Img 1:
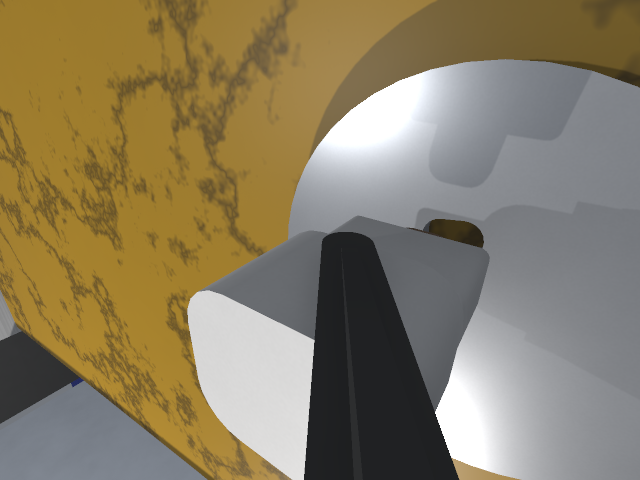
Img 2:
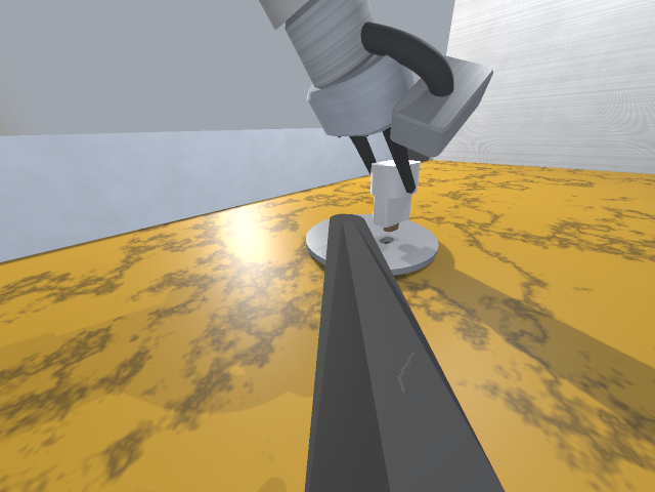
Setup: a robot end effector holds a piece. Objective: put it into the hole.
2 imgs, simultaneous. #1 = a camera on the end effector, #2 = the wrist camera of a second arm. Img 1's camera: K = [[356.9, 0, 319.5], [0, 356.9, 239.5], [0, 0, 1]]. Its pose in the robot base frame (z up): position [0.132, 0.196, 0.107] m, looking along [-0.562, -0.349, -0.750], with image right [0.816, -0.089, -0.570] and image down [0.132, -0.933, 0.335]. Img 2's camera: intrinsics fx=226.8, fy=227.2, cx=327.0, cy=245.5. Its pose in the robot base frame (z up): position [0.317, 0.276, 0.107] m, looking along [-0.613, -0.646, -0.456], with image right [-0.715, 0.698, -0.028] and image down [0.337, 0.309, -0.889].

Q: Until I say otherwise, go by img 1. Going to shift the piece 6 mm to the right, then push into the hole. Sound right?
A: Not yet. Twist the piece 8.8° anticlockwise, as seen from its back end. Then make that move, and push it straight in.
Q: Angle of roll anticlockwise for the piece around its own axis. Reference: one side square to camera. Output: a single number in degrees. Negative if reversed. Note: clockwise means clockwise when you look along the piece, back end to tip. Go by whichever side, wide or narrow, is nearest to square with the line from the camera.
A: +28.1
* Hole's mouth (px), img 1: (451, 238)
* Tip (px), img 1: (421, 247)
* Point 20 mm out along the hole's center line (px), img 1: (432, 260)
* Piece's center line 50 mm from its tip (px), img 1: (345, 331)
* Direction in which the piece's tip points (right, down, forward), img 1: [0.56, -0.36, 0.75]
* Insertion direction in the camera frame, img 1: [0.57, -0.34, 0.75]
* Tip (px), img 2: (390, 229)
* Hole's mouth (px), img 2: (386, 240)
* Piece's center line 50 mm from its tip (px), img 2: (393, 186)
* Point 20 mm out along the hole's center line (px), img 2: (388, 224)
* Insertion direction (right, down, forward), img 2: [0.03, 0.89, 0.46]
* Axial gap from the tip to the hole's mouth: 12 mm
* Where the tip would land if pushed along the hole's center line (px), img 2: (389, 238)
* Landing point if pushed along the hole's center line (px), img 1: (434, 235)
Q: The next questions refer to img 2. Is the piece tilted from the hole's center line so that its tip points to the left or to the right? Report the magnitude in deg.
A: Right, 1.6°
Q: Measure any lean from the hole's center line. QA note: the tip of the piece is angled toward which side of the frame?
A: Right
